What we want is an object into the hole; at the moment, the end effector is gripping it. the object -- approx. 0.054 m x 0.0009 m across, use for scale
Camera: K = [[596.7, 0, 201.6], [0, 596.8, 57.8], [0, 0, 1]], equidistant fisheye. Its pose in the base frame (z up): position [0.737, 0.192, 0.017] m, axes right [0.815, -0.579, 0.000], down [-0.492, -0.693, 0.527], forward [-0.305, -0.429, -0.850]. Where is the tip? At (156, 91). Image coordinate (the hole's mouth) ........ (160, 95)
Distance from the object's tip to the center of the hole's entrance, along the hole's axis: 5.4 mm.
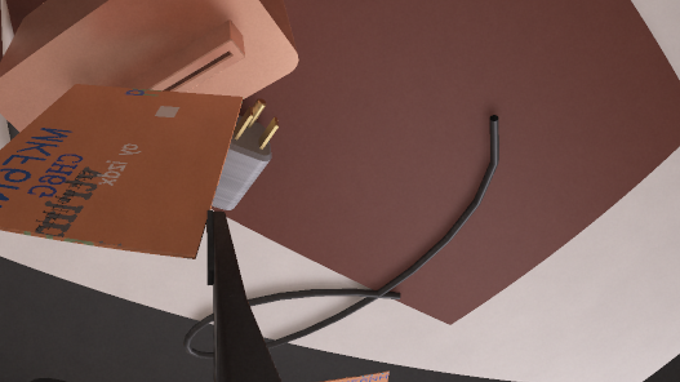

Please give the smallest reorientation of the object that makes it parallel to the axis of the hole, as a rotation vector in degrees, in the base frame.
[18, -2, 0]
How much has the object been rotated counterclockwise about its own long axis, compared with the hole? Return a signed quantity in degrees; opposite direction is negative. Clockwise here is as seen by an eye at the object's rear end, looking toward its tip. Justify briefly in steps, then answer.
Across its tip, its midline runs from (79, 85) to (238, 97)
Matched to the hole, that would run from (95, 129) to (224, 49)
So it's rolled about 35° clockwise
So: -35
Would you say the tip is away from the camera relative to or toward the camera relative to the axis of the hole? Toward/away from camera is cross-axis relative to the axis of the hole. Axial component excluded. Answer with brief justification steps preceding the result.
Tip at (156, 91), hole at (160, 95)
Gap along the axis ≈ 5.4 mm
Pushed straight in, it lands at (157, 81)
Its miss has a component of 13.1 px toward the camera
Scale that way ≈ 2.54 px/mm
Offset = 13.1 / 2.54 = 5.2 mm
So: Toward
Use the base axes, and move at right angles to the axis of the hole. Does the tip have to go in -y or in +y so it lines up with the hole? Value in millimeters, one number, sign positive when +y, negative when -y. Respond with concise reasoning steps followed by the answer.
Move right ≈ 1.2 mm, along [0.74, -0.68, 0.00]
Move away from the camera ≈ 5.2 mm, along [-0.68, -0.74, 0.00]
y: 1.2 × -0.68 + 5.2 × -0.74 = -4.7 mm
So: -4.7
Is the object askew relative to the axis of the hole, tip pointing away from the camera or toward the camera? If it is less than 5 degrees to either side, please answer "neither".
Away
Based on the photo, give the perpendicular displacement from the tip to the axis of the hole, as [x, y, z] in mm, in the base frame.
[-2.6, -4.6, 0.0]
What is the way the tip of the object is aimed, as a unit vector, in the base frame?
[-0.03, -0.32, -0.95]
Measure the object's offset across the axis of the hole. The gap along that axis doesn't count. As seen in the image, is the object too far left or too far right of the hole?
Too far left
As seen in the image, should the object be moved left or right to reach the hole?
Right
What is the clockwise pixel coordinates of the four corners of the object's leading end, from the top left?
(79, 83), (238, 96), (238, 98), (80, 86)
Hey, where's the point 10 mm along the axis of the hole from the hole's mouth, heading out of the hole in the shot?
(158, 113)
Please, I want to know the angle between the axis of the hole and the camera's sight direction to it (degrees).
36 degrees
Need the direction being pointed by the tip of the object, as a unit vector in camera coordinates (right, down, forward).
[0.16, -0.26, 0.95]
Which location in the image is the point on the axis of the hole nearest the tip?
(159, 105)
